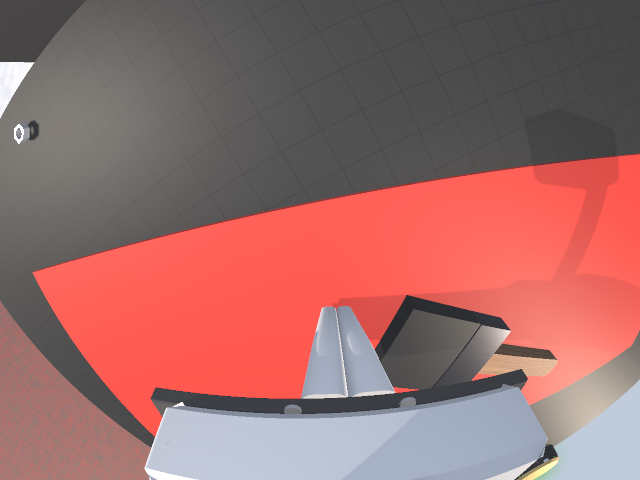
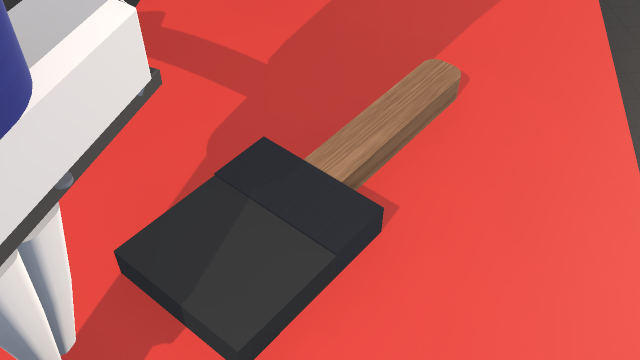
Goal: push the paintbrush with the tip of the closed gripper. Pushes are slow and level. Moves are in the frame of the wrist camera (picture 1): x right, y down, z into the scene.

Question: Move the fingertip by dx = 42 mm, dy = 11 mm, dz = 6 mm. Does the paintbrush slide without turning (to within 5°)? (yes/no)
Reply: yes
